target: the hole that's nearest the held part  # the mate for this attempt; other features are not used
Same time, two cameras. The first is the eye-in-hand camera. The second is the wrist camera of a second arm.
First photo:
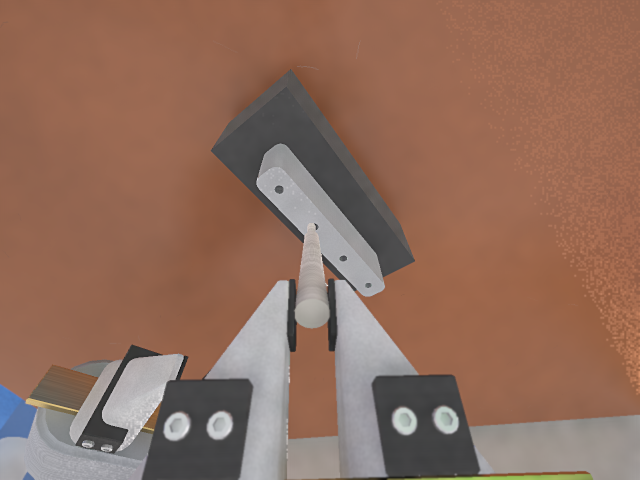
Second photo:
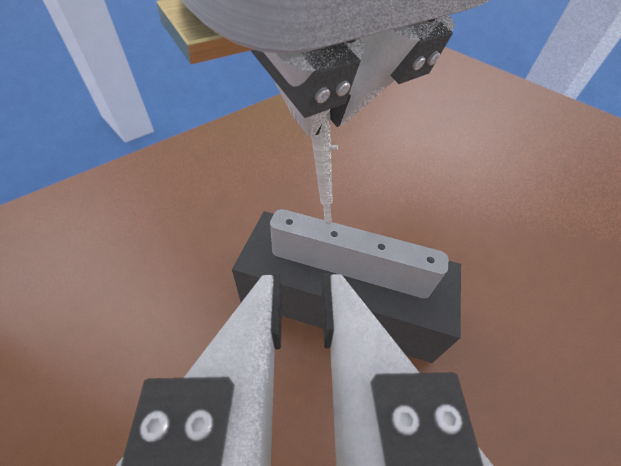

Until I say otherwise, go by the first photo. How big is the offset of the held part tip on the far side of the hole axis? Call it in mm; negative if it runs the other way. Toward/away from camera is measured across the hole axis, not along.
-5.0
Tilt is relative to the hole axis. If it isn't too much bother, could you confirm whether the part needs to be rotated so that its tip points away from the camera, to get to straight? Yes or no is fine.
No
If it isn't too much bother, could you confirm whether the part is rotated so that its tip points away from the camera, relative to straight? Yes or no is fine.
Yes
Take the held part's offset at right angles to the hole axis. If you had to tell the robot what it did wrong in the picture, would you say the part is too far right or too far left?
I'd say it's too far left.
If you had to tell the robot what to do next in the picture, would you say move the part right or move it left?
I'd say move it right.
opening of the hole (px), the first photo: [314, 227]
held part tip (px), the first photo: [311, 226]
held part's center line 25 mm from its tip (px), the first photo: [311, 246]
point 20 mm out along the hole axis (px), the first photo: [314, 251]
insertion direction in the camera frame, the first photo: [-0.03, -0.62, 0.79]
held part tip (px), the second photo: [328, 222]
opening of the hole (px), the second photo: [334, 234]
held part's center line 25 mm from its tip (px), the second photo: [325, 185]
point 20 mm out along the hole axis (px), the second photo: [338, 211]
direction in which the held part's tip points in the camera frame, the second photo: [0.10, 0.77, 0.63]
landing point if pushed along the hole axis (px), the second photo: [327, 229]
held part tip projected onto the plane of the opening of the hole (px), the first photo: [311, 219]
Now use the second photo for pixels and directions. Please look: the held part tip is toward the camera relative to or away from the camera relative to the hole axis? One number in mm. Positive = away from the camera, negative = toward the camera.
+2.5
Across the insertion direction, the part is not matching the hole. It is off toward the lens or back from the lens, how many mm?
Back from the lens, 2.5 mm.
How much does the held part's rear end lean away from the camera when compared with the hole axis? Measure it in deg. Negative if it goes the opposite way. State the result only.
+10
